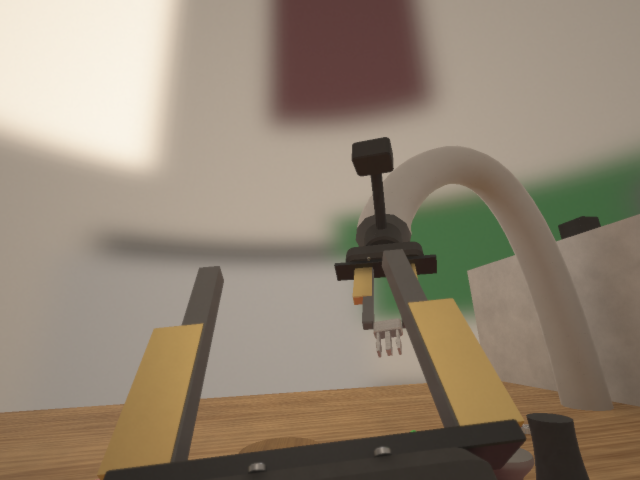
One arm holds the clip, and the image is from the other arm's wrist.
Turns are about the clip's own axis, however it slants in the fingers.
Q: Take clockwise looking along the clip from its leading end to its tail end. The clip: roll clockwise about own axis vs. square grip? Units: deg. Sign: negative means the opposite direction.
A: -8.0

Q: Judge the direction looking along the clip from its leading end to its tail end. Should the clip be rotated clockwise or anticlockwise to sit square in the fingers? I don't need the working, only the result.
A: clockwise

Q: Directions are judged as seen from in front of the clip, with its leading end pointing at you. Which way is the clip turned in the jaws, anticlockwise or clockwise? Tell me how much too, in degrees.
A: anticlockwise, 8.0 degrees
